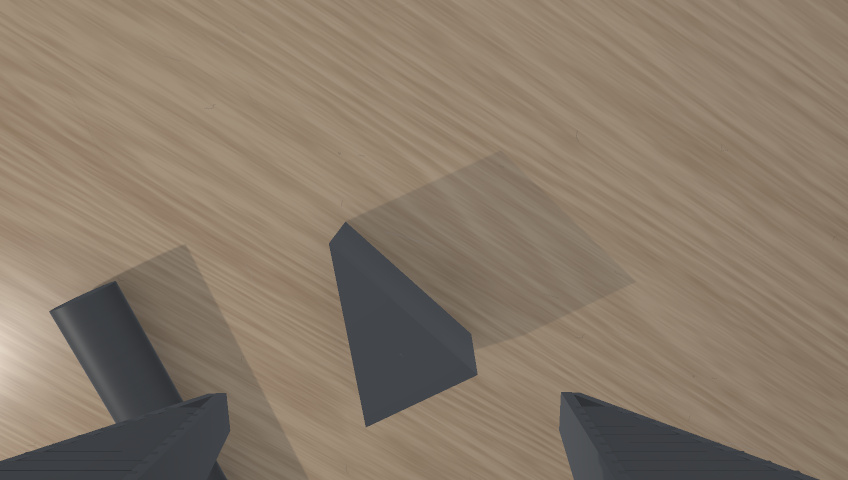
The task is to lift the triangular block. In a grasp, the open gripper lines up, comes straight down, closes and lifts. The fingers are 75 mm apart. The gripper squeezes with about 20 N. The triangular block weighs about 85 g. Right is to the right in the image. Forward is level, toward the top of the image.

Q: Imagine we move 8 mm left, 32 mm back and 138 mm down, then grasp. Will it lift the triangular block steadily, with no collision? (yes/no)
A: yes

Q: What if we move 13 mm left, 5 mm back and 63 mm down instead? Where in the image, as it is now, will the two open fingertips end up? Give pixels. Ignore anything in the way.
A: [256, 327] and [478, 326]

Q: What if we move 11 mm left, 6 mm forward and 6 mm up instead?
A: [163, 398] and [513, 397]

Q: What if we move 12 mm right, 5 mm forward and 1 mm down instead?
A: [282, 390] and [615, 389]

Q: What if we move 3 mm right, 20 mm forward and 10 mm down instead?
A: [247, 311] and [567, 310]

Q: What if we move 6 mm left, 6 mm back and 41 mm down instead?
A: [260, 358] and [510, 356]

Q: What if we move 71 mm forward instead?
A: [199, 90] and [580, 84]

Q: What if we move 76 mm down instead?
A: [303, 299] and [513, 298]
